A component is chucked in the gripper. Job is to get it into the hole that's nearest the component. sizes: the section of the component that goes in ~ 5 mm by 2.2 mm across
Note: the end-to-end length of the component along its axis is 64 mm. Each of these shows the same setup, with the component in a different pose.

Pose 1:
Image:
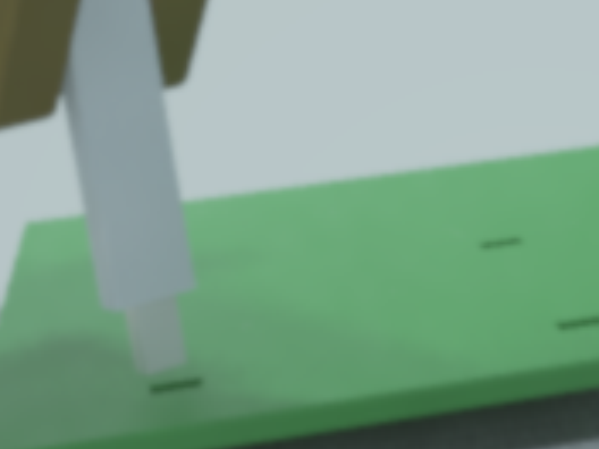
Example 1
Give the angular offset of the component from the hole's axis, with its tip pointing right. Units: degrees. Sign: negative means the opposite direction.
0

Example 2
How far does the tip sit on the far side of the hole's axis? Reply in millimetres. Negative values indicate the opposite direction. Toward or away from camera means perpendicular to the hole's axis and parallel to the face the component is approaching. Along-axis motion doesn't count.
-0.3

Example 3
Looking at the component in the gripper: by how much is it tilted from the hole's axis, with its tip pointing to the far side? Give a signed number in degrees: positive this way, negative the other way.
0
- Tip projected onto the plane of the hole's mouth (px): (165, 388)
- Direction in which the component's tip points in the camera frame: [0.10, 0.94, 0.31]

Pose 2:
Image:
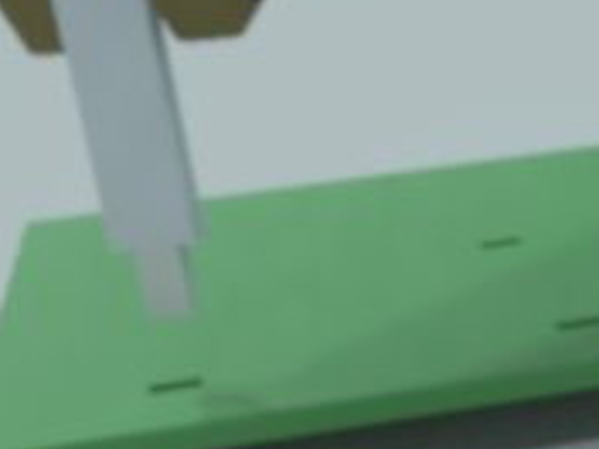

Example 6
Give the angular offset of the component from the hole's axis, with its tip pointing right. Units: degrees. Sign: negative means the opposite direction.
3

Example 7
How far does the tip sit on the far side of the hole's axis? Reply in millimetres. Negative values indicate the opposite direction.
0.3

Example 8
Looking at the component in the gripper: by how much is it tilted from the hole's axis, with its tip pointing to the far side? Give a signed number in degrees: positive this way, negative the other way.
0
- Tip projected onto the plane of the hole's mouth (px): (186, 383)
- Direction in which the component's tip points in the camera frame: [0.14, 0.94, 0.32]
